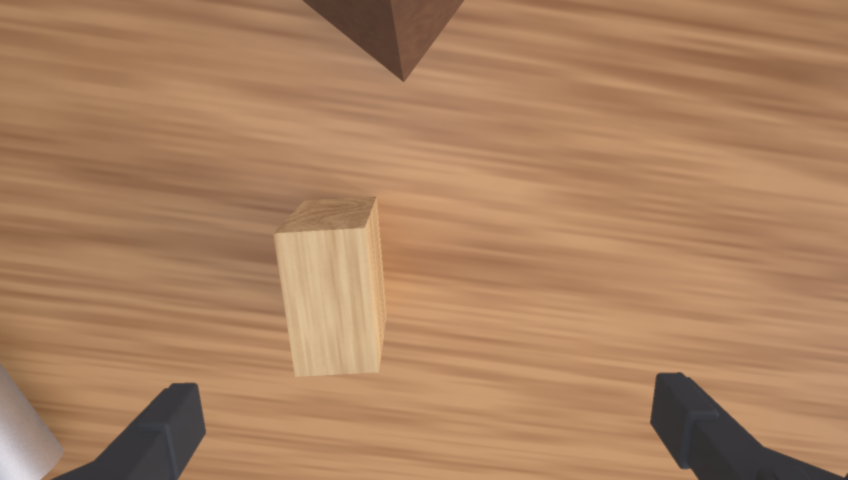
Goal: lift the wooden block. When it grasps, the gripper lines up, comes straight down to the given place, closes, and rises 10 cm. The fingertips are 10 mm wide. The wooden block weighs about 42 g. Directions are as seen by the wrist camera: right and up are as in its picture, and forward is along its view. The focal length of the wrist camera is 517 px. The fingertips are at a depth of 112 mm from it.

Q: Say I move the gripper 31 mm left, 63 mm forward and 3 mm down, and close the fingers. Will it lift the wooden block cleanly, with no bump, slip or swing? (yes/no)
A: no
